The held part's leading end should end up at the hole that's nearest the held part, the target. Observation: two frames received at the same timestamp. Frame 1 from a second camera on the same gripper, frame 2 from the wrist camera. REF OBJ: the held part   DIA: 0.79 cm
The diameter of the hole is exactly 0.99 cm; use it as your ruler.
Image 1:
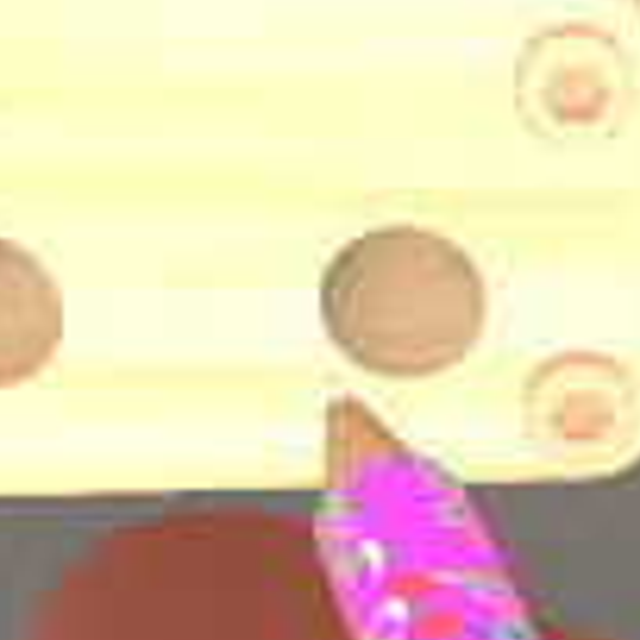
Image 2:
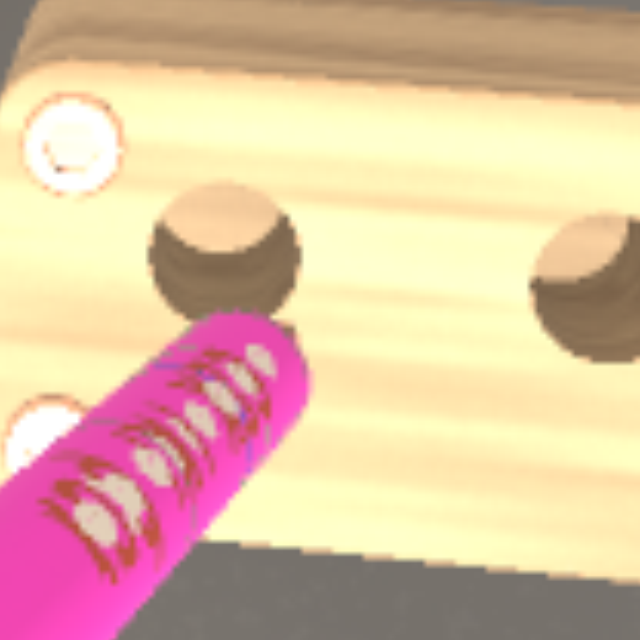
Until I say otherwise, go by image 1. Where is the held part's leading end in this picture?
(331, 383)

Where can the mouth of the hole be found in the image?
(403, 303)

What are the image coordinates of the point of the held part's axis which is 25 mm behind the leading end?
(431, 608)

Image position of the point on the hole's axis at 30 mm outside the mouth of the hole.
(402, 540)

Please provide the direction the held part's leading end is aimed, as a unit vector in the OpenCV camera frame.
[-0.35, -0.52, 0.78]

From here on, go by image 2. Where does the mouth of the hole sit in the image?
(224, 256)

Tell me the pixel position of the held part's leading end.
(290, 329)

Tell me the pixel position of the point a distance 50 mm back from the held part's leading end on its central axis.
(99, 516)

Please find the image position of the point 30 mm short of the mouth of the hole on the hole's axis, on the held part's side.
(233, 361)

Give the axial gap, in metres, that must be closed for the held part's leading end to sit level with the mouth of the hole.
0.0140 m

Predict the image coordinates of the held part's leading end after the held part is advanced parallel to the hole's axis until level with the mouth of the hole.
(282, 282)

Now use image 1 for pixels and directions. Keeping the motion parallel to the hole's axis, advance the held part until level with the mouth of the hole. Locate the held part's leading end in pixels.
(336, 283)

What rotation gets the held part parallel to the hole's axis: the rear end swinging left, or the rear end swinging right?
left

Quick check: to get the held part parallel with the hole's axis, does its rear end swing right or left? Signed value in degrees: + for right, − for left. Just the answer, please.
-12

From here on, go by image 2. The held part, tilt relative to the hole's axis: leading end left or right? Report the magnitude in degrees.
right, 12°

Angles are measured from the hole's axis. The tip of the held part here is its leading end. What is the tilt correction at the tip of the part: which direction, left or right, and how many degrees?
Left, 12°
